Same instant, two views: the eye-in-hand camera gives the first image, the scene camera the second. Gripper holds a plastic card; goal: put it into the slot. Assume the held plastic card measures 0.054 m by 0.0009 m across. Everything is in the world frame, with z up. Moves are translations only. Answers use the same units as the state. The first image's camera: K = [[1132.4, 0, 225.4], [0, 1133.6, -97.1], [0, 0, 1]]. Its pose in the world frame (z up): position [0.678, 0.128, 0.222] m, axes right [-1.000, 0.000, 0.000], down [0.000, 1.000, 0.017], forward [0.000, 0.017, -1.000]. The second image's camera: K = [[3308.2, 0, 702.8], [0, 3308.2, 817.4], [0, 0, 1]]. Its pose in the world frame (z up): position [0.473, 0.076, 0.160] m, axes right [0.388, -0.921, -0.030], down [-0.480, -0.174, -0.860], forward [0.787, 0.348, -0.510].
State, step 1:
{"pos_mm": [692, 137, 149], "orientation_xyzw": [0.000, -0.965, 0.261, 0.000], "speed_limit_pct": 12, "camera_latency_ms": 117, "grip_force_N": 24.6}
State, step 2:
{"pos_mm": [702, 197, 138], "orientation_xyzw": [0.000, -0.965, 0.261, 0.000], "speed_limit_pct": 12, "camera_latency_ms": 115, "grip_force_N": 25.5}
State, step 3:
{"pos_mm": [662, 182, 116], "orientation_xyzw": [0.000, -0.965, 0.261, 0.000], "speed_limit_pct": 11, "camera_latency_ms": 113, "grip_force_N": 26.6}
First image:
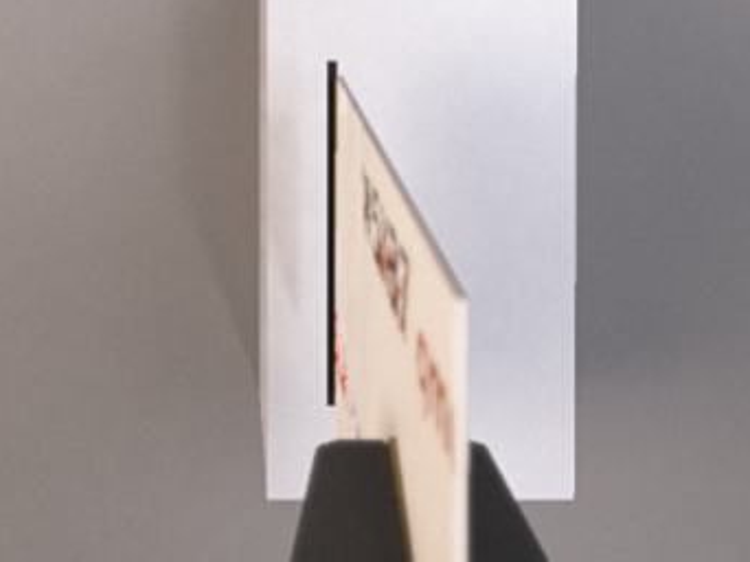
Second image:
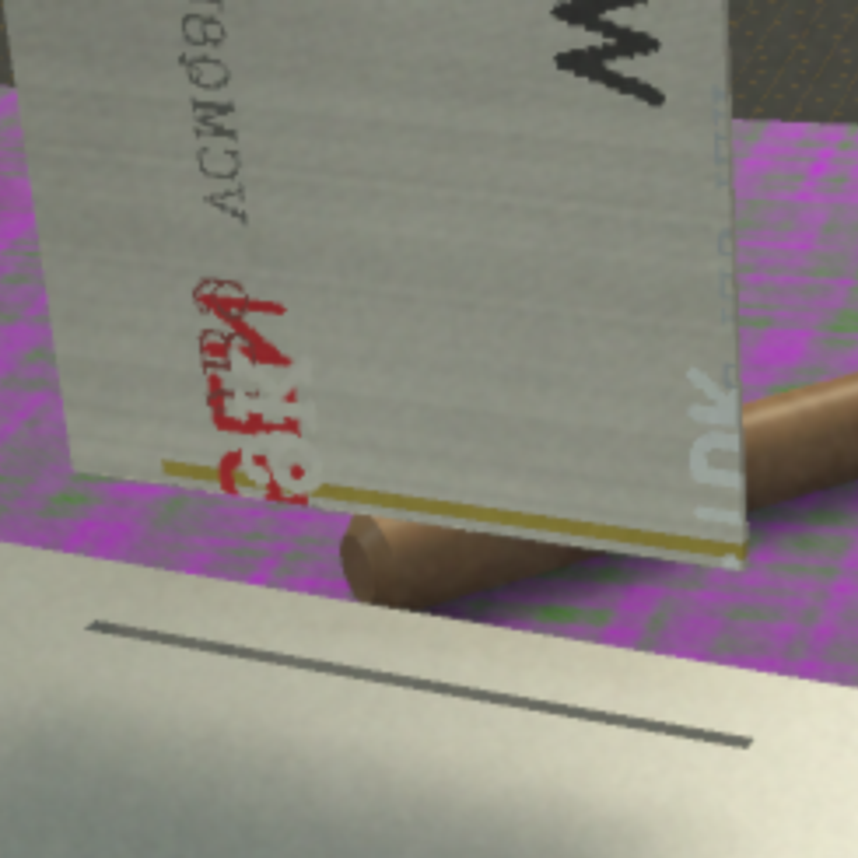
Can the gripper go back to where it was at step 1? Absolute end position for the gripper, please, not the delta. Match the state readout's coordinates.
[692, 137, 149]
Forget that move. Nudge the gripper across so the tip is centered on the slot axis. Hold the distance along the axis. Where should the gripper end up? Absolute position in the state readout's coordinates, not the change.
[662, 182, 116]
